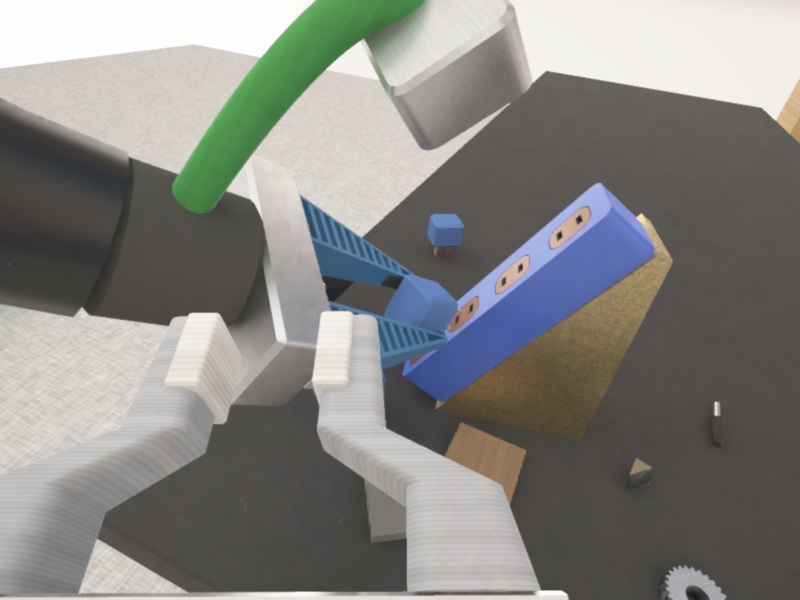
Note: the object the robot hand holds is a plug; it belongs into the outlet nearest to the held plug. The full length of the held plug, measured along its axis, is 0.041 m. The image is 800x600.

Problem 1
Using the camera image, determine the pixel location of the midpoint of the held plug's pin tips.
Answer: (454, 318)
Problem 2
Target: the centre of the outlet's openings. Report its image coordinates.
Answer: (463, 314)
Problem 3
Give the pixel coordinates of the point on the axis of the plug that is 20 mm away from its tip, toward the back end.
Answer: (431, 312)
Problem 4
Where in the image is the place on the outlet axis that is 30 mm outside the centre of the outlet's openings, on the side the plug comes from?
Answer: (426, 285)
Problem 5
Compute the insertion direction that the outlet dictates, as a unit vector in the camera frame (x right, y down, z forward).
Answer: [0.77, 0.59, 0.23]
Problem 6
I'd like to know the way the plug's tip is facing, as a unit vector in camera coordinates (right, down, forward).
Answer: [0.73, 0.18, 0.66]
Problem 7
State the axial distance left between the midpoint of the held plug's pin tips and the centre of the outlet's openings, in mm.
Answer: 7.7 mm
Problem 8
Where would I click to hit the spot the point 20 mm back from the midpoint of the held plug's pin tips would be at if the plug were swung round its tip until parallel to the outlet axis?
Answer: (428, 298)
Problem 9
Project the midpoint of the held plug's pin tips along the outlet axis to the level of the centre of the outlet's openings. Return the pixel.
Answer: (463, 326)
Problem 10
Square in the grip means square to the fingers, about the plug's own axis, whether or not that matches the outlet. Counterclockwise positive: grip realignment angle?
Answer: -19°
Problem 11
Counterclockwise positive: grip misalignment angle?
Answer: +19°
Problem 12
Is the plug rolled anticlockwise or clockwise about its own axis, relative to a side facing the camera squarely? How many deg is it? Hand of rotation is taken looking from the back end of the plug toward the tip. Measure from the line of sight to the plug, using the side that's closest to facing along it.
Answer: Clockwise, 25°
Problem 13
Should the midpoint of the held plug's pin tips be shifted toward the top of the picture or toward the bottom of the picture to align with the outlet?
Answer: Up
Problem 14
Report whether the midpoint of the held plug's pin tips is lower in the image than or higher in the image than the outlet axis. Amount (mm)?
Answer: Lower, 5.6 mm
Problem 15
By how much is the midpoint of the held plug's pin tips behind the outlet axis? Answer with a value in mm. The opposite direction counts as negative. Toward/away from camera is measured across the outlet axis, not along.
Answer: -12.1
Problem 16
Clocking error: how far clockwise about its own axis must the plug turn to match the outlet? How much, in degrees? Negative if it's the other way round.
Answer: 21
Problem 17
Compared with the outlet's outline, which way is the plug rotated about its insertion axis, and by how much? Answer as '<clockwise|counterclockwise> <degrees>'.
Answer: counterclockwise 21
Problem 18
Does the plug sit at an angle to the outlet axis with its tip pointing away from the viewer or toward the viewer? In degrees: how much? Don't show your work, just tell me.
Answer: Away, 31°
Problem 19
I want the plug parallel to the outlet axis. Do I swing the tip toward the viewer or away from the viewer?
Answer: Toward
